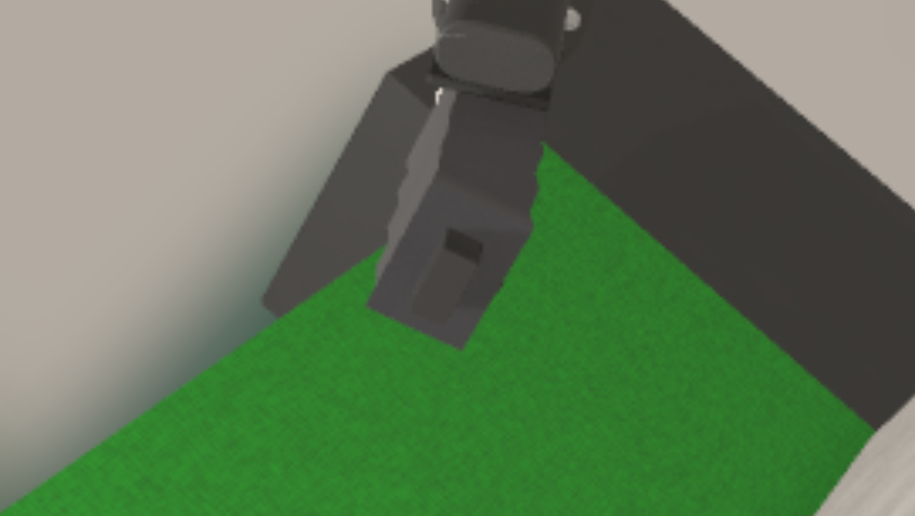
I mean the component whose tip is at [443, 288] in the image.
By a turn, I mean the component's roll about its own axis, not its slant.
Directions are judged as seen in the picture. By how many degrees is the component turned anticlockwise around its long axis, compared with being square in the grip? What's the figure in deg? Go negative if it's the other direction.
-14

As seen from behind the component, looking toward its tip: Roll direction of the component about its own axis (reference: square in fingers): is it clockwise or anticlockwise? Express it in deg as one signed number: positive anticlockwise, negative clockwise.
14
